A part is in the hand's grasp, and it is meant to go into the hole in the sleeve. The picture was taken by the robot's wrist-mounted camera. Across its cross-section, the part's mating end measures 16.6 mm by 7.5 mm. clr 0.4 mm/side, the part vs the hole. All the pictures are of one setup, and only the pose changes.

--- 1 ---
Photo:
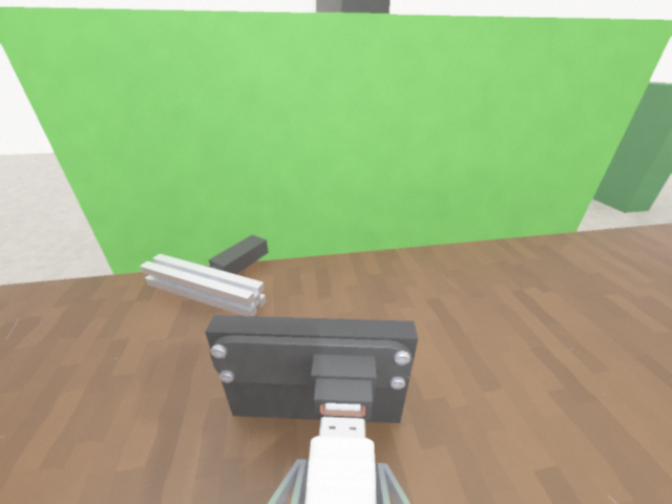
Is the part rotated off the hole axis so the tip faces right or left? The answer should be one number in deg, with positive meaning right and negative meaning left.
0.0
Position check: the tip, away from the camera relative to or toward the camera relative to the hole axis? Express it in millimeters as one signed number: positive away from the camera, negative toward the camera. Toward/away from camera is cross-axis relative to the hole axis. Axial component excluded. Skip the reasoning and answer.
0
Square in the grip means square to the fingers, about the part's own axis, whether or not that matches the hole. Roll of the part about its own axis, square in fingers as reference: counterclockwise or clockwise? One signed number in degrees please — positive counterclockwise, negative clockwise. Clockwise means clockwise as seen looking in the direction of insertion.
0.0
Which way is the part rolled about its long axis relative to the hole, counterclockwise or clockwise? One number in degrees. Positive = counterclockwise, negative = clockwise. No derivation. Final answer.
0.0
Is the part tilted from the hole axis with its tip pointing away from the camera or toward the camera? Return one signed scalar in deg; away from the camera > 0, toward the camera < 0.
0.0

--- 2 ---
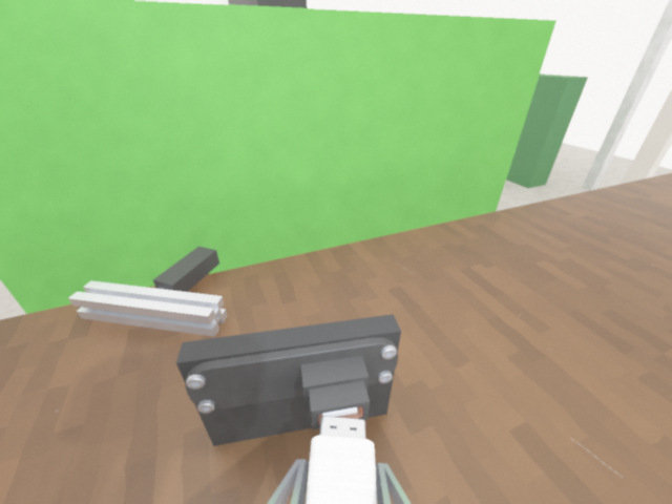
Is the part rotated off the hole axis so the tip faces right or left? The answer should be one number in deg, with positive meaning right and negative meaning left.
12.6
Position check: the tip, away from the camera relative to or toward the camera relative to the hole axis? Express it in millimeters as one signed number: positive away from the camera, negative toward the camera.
0
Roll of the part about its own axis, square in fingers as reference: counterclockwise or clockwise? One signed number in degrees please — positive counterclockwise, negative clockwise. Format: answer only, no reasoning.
-4.8
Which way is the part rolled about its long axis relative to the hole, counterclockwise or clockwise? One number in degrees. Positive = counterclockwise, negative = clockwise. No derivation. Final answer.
-4.8
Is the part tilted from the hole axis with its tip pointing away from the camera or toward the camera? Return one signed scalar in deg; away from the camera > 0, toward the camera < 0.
2.1

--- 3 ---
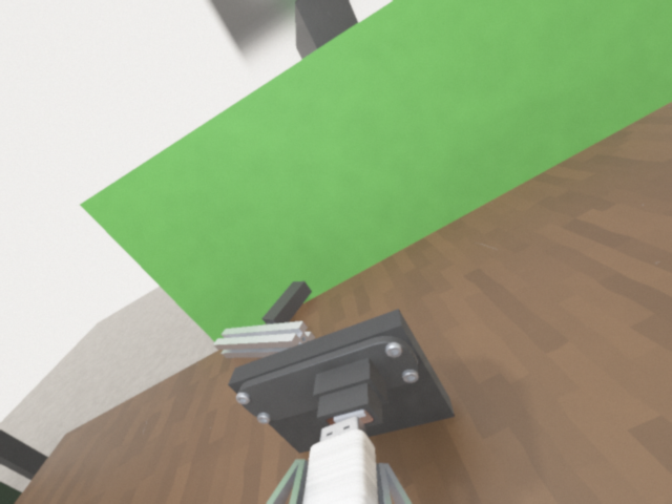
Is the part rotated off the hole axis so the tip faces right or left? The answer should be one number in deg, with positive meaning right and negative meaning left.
-0.5
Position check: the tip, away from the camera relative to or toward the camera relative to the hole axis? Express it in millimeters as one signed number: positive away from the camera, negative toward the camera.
1
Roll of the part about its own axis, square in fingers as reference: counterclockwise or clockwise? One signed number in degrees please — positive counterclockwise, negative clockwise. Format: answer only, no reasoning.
30.1
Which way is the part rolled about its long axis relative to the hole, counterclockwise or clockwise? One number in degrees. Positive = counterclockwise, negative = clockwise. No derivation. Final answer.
1.1
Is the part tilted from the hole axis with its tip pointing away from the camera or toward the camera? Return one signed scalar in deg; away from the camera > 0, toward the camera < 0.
10.9

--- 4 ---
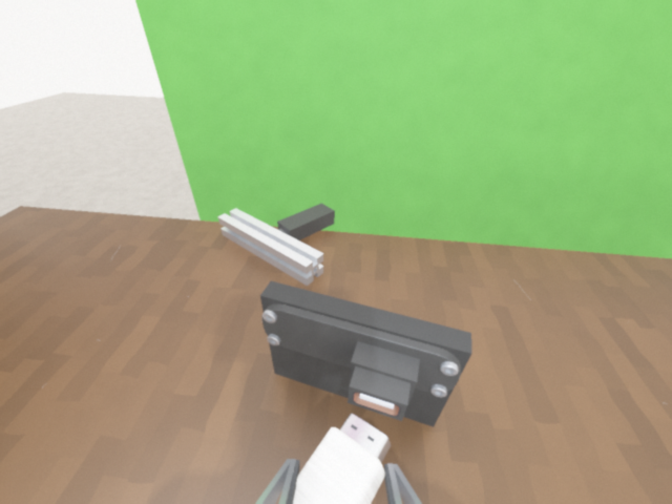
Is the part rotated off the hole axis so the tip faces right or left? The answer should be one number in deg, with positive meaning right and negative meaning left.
18.9
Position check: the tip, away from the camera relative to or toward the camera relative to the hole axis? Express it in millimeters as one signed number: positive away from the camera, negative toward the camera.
0
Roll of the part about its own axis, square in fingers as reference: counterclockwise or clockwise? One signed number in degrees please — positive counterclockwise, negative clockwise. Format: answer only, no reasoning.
19.5
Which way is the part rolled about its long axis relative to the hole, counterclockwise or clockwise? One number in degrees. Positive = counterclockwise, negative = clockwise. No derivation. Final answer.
17.9
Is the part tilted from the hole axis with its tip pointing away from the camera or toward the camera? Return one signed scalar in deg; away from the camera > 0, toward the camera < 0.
-7.2

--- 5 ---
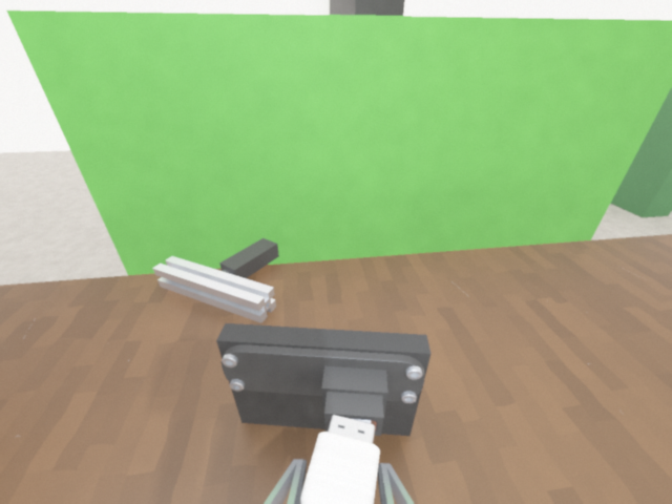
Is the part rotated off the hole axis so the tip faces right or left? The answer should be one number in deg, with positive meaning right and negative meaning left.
9.7
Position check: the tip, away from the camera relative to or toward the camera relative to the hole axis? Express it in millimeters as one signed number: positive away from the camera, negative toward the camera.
-3
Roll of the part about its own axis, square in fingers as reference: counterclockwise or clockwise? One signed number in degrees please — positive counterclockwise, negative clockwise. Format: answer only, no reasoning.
-0.3
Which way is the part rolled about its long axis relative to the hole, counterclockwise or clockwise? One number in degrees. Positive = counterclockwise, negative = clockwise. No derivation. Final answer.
0.0
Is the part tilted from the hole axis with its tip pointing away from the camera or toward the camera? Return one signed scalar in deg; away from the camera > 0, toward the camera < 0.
2.3

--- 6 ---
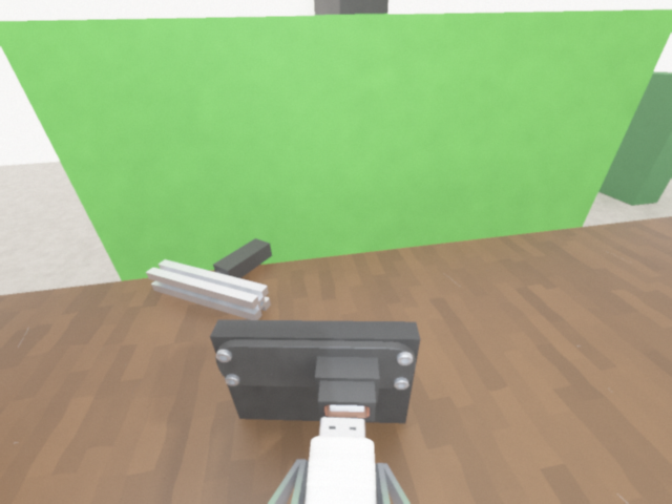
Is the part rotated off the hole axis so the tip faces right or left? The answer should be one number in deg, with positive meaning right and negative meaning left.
0.0
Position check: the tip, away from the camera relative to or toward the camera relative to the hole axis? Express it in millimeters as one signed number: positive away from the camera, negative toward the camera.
-2
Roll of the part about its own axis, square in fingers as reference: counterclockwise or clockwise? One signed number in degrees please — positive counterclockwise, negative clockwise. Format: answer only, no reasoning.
0.0
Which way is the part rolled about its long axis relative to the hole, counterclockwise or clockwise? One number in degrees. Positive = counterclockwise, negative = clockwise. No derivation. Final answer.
-1.7
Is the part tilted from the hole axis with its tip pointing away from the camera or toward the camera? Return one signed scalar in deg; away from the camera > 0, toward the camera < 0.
0.0

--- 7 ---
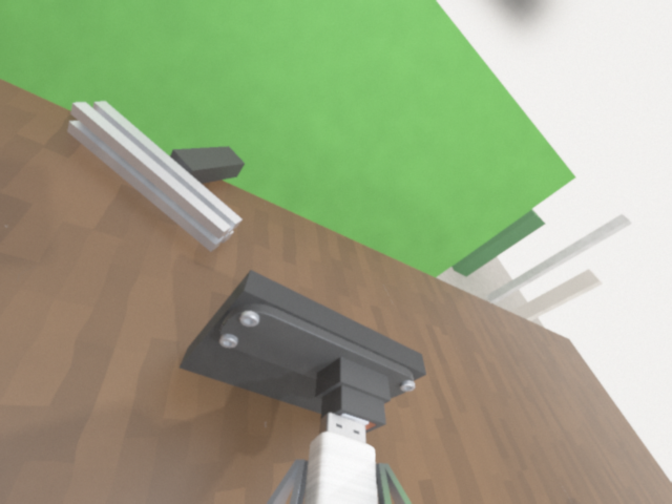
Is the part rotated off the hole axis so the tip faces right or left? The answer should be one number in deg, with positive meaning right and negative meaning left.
1.3
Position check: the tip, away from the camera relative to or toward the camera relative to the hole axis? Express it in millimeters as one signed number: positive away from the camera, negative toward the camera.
-4
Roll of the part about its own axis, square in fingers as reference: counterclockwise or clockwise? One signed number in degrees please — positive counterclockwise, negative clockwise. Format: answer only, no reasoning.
-30.2
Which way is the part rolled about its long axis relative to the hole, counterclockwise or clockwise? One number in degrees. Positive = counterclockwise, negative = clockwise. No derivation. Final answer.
7.3
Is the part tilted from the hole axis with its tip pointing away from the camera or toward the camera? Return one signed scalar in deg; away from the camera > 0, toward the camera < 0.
8.0

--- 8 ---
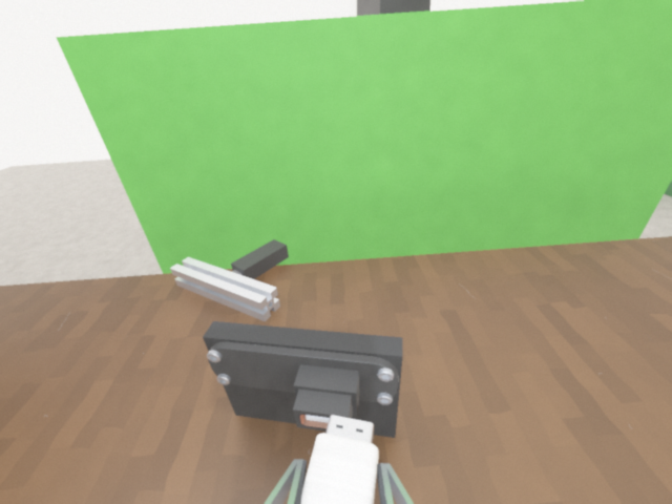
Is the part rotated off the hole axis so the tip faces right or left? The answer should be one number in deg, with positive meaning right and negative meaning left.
3.5
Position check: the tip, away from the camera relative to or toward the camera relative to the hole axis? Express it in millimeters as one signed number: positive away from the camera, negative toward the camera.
-8
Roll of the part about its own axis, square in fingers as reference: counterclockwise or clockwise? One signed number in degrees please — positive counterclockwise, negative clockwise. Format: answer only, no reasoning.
4.4
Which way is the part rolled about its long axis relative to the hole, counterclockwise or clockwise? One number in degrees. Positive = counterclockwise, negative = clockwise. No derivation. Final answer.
0.7
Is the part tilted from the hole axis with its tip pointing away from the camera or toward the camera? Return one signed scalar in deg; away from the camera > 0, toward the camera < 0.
-2.1
